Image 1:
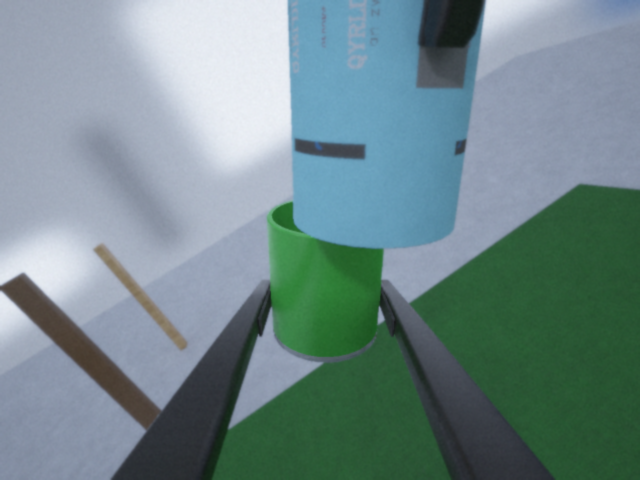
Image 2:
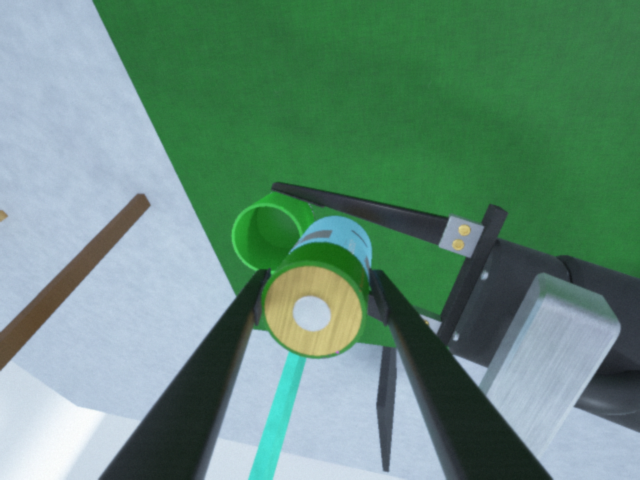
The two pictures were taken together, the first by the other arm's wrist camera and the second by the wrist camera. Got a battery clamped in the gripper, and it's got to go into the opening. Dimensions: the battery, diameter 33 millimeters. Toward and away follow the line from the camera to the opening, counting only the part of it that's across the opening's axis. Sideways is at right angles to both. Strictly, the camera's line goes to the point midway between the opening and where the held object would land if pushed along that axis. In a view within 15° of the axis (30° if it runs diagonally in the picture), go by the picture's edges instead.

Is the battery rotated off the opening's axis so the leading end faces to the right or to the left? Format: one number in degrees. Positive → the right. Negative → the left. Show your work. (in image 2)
Leading end at (335, 250)
50 mm back along its center line: (318, 296)
If it were straight, that would be at (324, 297)
The difference has a component of 5.4 px to the left
At about 3.01 px/mm, that's 5.4 / 3.01 = 1.8 mm
Its back end leans asin(1.8 / 50) = 2° that way, so its leading end points to the right
Answer: 2
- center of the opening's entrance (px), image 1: (326, 213)
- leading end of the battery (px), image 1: (371, 219)
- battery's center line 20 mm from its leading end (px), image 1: (377, 120)
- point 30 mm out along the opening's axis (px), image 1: (328, 112)
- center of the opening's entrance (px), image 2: (267, 239)
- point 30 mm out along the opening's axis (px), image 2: (248, 259)
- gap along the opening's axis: 11.0 mm
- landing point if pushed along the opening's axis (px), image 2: (337, 243)
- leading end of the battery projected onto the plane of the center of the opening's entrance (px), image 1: (368, 265)
